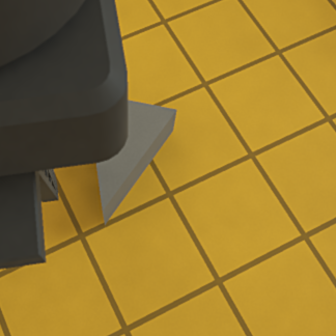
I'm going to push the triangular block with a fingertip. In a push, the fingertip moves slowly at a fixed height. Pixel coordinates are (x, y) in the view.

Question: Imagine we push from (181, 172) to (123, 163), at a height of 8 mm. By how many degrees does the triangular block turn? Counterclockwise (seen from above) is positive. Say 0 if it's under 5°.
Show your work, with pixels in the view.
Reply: In the view, it goes mostly left.
The center of mass is at (122, 145).
The push's line passes below the center of mass.
Pushing left, below the center of mass, turns it clockwise.
Answer: -17
